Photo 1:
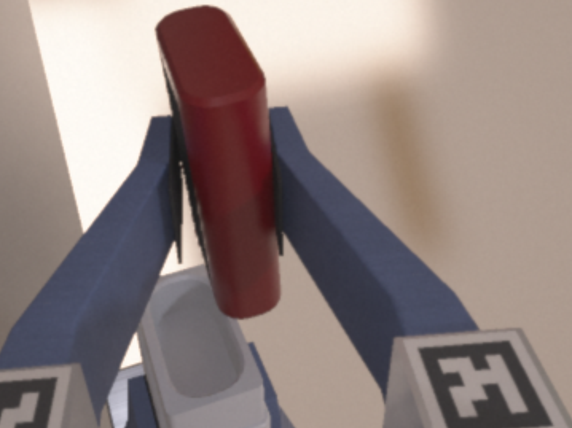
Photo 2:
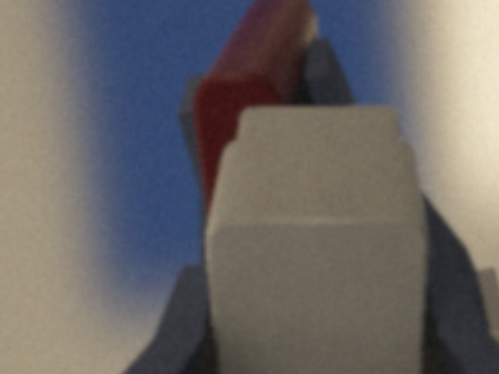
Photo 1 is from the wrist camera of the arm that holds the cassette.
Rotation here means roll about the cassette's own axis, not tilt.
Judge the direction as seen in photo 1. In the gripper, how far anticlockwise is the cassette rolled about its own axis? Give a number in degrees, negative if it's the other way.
12.0

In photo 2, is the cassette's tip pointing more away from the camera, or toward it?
Toward

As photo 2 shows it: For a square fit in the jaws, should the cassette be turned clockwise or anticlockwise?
Anticlockwise

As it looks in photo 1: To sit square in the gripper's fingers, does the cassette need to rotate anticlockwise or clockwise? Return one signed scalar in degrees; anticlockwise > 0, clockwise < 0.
-12.0

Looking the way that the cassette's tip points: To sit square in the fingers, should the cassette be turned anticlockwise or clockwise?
Clockwise
